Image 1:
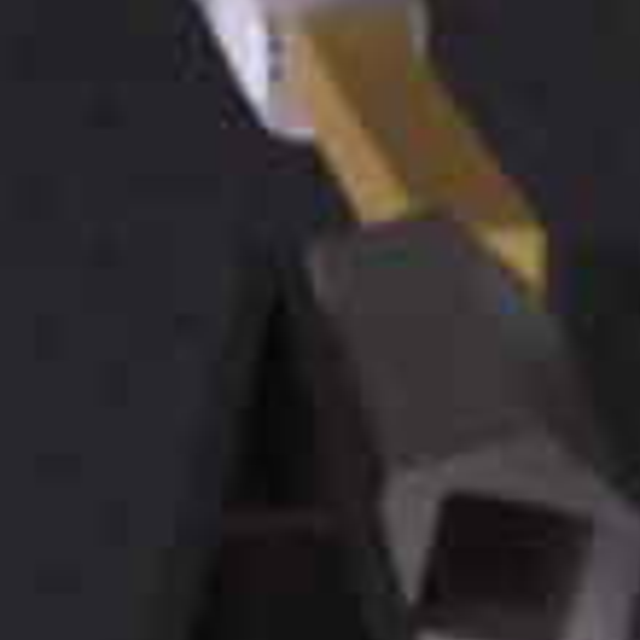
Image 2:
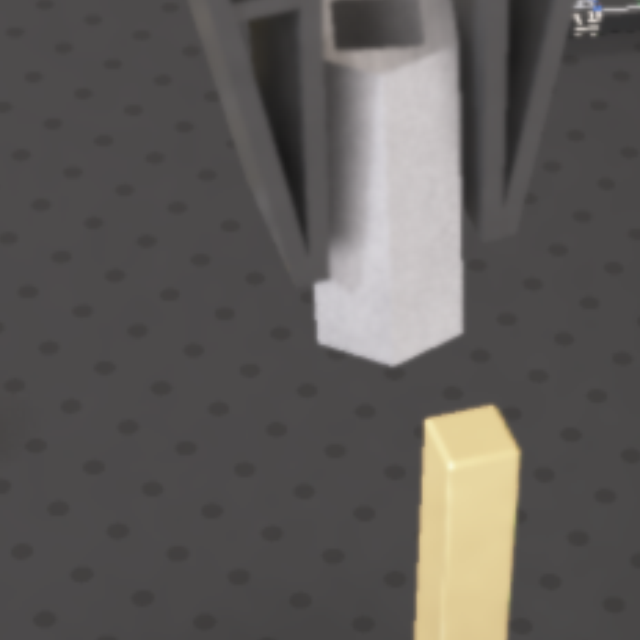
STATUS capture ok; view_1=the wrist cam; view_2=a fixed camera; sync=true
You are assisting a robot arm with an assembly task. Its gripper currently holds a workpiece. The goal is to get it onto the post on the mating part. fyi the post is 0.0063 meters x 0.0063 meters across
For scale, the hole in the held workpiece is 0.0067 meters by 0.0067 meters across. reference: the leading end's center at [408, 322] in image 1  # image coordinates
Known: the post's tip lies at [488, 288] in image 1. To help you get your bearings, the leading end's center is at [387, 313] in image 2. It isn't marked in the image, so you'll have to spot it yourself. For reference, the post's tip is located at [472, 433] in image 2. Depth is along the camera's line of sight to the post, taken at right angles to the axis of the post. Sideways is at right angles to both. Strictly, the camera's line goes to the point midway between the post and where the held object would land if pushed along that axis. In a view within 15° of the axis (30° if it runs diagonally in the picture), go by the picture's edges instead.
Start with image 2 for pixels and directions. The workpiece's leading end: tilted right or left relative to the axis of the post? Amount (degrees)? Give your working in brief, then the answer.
Leading end at [387, 313]
20 mm back along its center line: [380, 116]
If it were straight, that would be at [395, 112]
The difference has a component of 14.3 px left
At about 13.16 px/mm, that's 14.3 / 13.16 = 1.1 mm
Its tail end leans asin(1.1 / 20) = 3° that way, so its leading end points right
Answer: Right, 3°

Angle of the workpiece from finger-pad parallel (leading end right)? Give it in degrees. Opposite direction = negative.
0

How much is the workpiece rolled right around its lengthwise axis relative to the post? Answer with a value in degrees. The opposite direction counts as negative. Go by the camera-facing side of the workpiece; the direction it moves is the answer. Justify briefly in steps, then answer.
Across its leading end, its midline runs from [316, 318] to [459, 308]
Matched to the post, that would run from [319, 329] to [455, 296]
So it's rolled about 15° left
Answer: -15

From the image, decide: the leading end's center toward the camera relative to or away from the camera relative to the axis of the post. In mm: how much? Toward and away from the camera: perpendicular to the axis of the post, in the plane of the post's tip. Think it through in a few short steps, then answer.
Image 2: leading end at [387, 313], post at [472, 433]
Image 1: leading end at [408, 322], post at [488, 288]
Let g be the gap along the axis, d the offset away from image 2's camera, and s the offset to the right in image 2
s ≈ -7.4 mm
In image 2 it looks 9.1 mm out along the axis: 0.74 g + 0.67 d + 0.01 s = 9.1
In image 1 it looks -0.6 mm out along the axis: 0.41 g - 0.58 d + 0.71 s = -0.6
Solving: g = 12.0 mm, d = 0.5 mm
Answer: Away, 0.5 mm

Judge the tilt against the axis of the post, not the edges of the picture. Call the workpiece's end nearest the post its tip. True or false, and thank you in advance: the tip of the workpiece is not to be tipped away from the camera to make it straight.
True

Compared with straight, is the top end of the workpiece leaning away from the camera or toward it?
Toward

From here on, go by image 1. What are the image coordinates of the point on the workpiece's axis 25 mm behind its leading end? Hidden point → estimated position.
[488, 534]

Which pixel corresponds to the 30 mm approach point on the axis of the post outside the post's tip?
[633, 517]

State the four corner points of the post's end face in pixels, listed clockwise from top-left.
[437, 243], [539, 236], [538, 332], [438, 339]

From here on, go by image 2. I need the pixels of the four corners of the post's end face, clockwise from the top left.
[430, 418], [492, 405], [515, 448], [452, 461]

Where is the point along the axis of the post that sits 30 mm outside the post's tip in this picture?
[490, 141]

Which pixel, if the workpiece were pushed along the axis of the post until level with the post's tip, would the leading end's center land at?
[383, 424]

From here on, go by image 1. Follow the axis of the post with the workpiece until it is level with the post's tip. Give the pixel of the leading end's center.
[364, 242]
